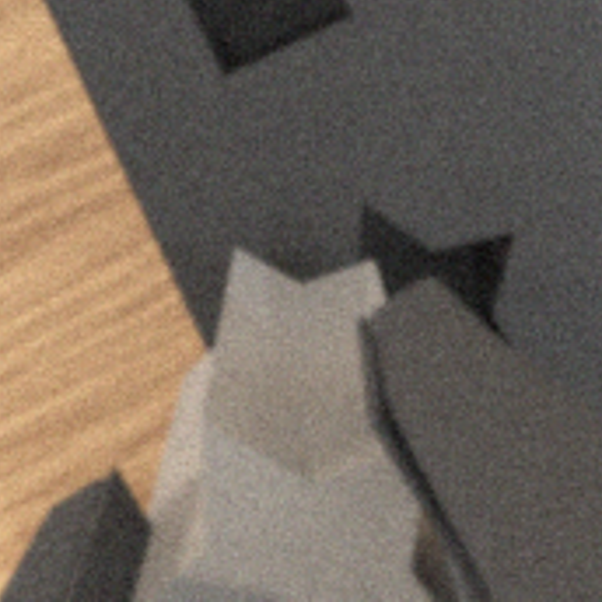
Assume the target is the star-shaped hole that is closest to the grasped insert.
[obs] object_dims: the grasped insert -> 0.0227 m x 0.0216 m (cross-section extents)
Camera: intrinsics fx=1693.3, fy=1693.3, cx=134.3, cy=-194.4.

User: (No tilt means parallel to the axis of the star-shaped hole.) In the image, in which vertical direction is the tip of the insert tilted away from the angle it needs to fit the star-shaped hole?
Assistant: Down
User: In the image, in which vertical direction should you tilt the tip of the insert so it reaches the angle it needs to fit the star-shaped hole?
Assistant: Up
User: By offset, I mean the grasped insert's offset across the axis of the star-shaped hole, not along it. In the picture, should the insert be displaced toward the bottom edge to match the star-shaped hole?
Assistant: No
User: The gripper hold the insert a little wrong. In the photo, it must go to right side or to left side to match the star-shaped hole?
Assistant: Right side
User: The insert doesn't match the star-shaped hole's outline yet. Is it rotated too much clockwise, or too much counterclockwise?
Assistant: It's rotated too much counterclockwise.
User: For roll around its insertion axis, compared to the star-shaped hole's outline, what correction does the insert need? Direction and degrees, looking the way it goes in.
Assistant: Clockwise 7°
